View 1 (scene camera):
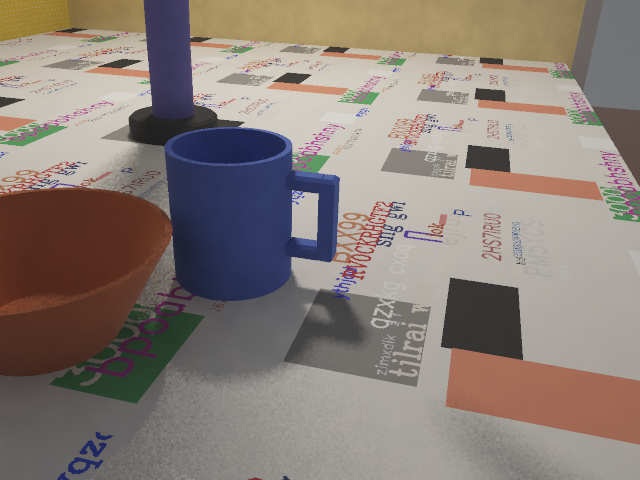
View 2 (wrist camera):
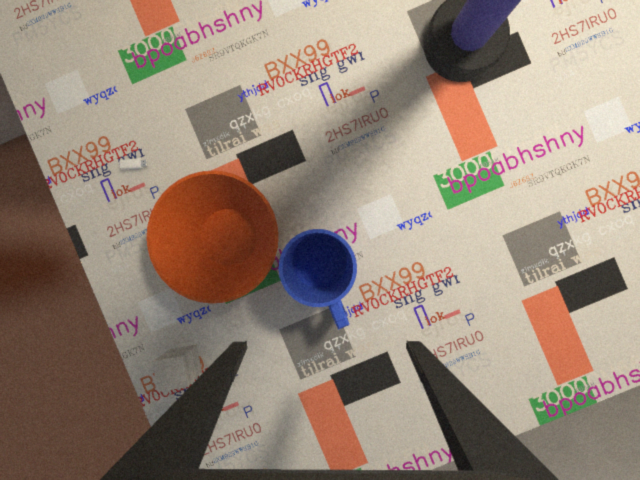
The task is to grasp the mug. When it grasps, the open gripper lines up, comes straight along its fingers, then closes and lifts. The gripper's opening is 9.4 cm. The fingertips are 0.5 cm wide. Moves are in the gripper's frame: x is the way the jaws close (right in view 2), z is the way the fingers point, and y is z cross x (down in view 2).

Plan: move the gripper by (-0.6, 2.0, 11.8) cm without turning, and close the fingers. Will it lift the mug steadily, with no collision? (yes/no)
yes

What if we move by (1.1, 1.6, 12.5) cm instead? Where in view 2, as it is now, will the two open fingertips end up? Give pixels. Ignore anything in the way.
(290, 282) and (381, 282)

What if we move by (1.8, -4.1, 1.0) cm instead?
(276, 273) and (436, 272)

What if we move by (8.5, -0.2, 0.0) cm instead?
(390, 341) and (552, 340)

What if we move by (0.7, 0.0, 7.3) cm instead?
(278, 290) and (390, 289)
